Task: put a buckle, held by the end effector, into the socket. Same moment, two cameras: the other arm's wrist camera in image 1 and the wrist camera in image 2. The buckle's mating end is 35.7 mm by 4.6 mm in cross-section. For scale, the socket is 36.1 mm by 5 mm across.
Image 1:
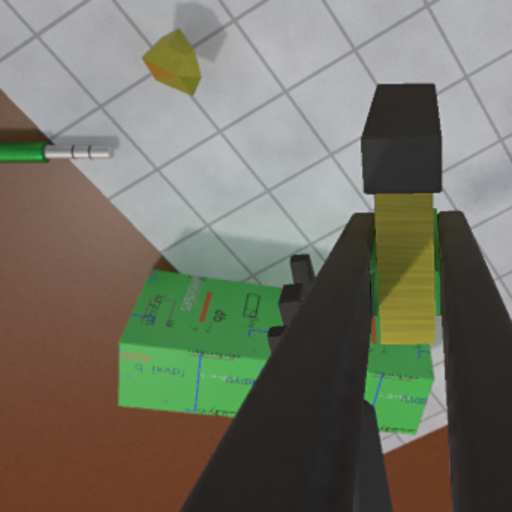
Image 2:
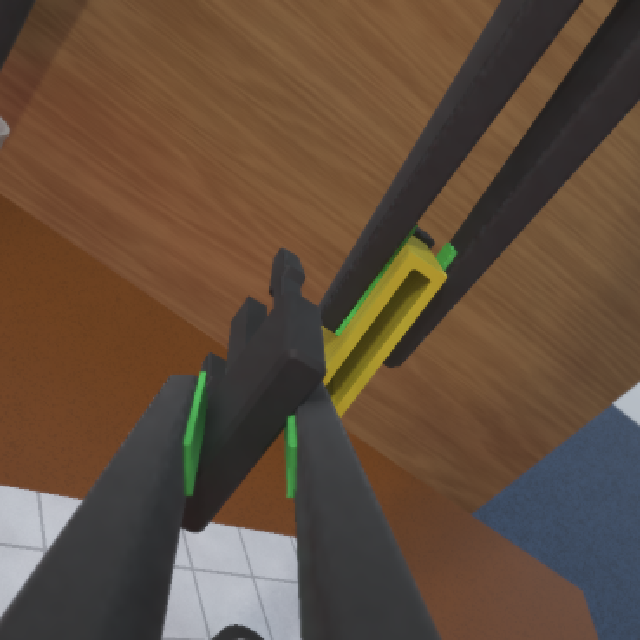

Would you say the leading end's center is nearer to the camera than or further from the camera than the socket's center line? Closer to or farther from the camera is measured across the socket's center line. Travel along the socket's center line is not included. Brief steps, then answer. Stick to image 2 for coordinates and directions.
Image 2: leading end at (249, 312), socket at (372, 341)
Image 1: leading end at (290, 291), socket at (409, 290)
Let g be the gap along the axis, d the offset away from image 2's camera, and s the offset to the right in image 2
s ≈ -26.0 mm
In image 2 it looks -12.5 mm out along the axis: 0.36 g + 0.91 d + 0.2 s = -12.5
In image 1 it looks -0.7 mm out along the axis: 0.88 g - 0.37 d + 0.29 s = -0.7
Solving: g = 3.8 mm, d = -9.5 mm
Answer: Nearer
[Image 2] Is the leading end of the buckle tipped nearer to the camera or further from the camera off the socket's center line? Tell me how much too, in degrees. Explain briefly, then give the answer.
Leading end at (249, 312)
30 mm back along its center line: (244, 386)
If it were straight, that would be at (239, 365)
The difference has a component of 21.9 px further from the camera
At about 5.22 px/mm, that's 21.9 / 5.22 = 4.2 mm
Its back end leans asin(4.2 / 30) = 8° that way, so its leading end points nearer to the camera
Answer: Nearer, 8°
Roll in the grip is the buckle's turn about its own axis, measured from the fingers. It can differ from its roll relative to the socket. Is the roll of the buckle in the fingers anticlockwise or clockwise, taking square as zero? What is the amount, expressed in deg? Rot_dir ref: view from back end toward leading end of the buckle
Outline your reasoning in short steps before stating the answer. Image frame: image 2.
Across its leading end, its midline runs from (239, 307) to (258, 318)
Square in the fingers, that would run from (238, 312) to (259, 313)
So it's rolled about 32° clockwise
Answer: Clockwise, 32°
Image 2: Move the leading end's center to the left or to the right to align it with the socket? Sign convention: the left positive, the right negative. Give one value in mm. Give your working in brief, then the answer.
Leading end at (249, 312), socket at (372, 341)
Gap along the axis ≈ 3.9 mm
Pushed straight in, it lands at (250, 307)
Its miss has a component of 120.0 px to the left
Scale that way ≈ 4.62 px/mm
Offset = 120.0 / 4.62 = 26.0 mm
Answer: -26.0
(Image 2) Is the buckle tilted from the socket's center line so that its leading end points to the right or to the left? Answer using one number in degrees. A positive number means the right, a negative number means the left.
-1
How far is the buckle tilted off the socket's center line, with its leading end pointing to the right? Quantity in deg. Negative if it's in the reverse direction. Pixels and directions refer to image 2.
-1
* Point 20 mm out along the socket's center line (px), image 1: (412, 371)
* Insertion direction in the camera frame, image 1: [-0.02, -0.92, -0.40]
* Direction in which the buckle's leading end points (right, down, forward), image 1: [-0.12, -0.87, -0.49]
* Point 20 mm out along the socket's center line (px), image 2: (381, 377)
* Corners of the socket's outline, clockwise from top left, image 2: (413, 267), (432, 280), (334, 409), (316, 398)
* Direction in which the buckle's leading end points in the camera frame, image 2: [0.01, -0.55, 0.83]
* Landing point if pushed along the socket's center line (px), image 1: (288, 275)
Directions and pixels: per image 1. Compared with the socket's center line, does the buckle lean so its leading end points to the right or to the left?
Left
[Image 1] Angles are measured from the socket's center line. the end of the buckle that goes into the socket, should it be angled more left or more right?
right
